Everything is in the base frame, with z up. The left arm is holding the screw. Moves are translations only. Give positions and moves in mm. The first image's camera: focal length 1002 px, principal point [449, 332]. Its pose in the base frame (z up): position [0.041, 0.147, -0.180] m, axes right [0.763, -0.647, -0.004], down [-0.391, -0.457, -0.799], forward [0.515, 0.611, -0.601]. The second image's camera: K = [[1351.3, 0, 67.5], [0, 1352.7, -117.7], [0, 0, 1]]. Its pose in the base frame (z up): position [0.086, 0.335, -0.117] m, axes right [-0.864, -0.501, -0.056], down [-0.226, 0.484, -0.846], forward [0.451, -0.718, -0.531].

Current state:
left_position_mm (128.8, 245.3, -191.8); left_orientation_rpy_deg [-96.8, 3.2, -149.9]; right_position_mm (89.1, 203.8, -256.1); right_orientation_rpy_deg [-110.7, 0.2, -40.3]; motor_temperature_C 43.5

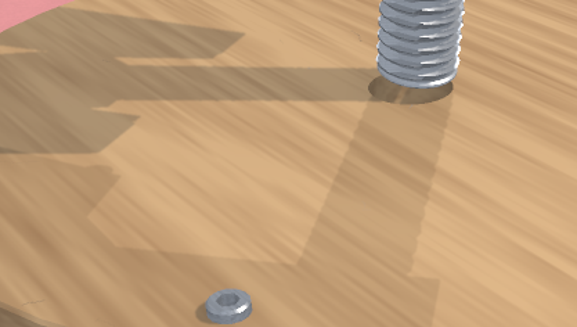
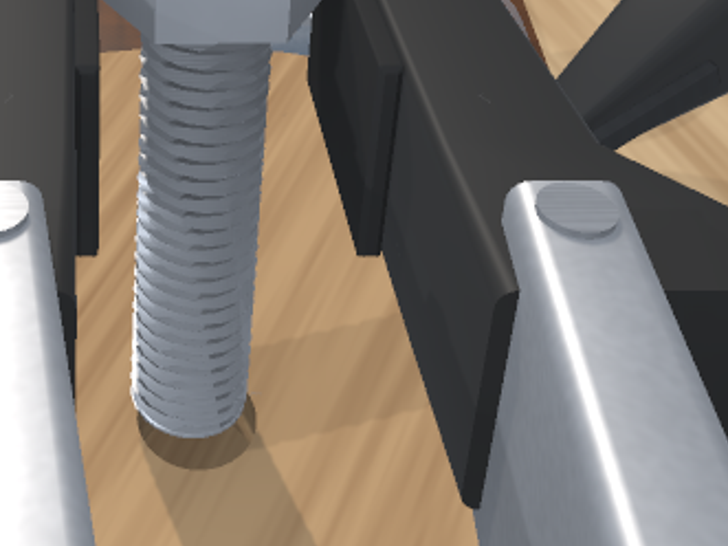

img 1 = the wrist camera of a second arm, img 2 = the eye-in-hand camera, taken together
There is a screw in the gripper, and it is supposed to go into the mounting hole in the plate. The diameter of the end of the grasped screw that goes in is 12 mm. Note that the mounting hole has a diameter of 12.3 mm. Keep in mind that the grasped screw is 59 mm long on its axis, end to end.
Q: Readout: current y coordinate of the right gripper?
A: 203.8

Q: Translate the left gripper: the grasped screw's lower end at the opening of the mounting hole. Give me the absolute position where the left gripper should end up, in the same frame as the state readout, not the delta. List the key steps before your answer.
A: Now at (128.8, 245.3, -191.8)
Move by (-1.0, 0.3, -2.4)
x: 128.8 - 1.0 = 127.8
y: 245.3 + 0.3 = 245.6
z: -191.8 - 2.4 = -194.2
Answer: (127.8, 245.6, -194.2)
